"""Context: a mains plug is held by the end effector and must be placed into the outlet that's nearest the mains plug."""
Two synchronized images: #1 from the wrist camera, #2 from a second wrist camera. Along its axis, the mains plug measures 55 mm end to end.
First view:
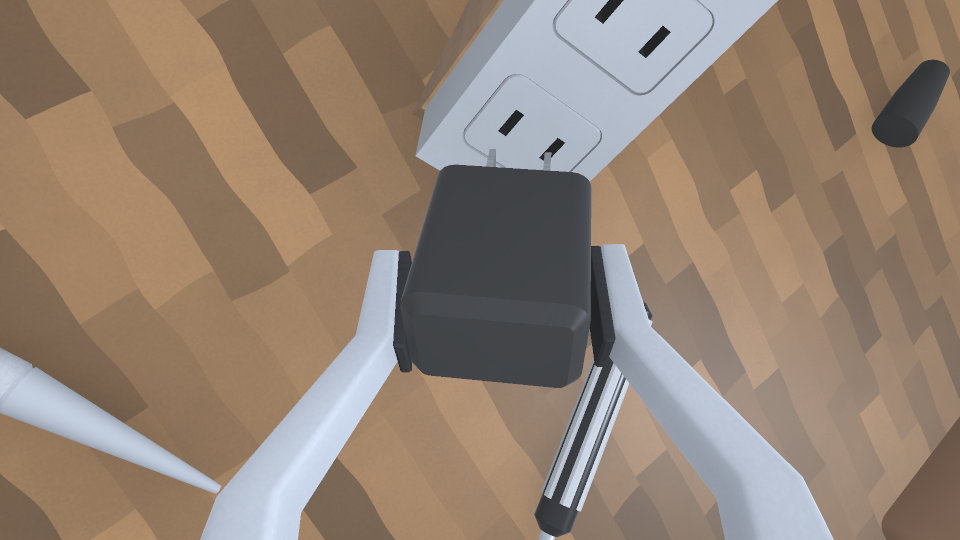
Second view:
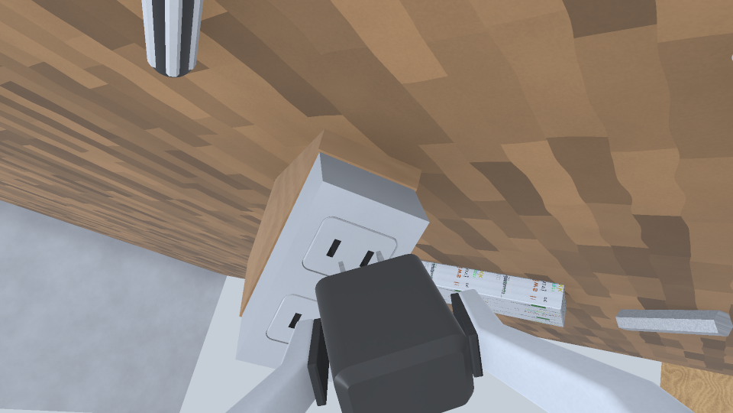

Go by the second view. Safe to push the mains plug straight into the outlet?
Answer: No. Tilt the mains plug's back end 5 degrees left and 2 degrees away from the camera, pivoting on its tip. Turn it 36 degrees clockwise, as seen from its back end. Shift the mains plug 2.8 mm left and 1.3 mm away from the camera. Then push it straight in.
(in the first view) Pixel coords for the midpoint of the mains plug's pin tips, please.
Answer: [520, 160]
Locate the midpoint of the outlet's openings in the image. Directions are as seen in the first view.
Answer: [531, 137]
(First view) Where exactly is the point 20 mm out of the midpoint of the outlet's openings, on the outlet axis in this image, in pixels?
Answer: [533, 186]
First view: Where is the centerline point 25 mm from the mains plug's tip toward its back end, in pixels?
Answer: [509, 233]
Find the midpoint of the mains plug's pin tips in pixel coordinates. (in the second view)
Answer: [360, 263]
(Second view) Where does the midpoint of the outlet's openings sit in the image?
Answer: [350, 253]
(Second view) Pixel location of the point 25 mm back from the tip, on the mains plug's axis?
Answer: [378, 311]
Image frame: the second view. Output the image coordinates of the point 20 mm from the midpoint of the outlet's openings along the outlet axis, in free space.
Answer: [356, 290]
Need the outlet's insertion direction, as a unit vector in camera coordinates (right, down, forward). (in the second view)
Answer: [-0.14, -0.47, 0.87]
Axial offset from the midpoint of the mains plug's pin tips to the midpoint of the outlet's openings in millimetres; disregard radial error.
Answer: 8.5 mm
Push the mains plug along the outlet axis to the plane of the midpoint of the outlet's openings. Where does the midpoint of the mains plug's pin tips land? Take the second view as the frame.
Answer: [357, 249]
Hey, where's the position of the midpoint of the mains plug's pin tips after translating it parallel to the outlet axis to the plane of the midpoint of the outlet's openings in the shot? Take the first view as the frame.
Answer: [519, 141]
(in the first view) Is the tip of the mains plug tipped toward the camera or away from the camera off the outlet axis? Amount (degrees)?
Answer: Toward, 2 degrees
